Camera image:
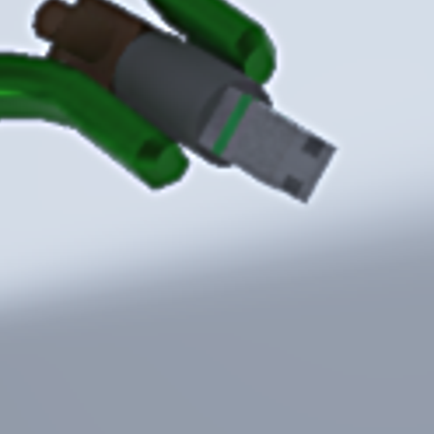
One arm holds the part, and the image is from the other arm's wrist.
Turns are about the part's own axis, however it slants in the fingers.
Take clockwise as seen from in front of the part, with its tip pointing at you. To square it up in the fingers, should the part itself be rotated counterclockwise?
No
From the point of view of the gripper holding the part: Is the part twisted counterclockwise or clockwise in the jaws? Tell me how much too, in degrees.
Clockwise, 17 deg
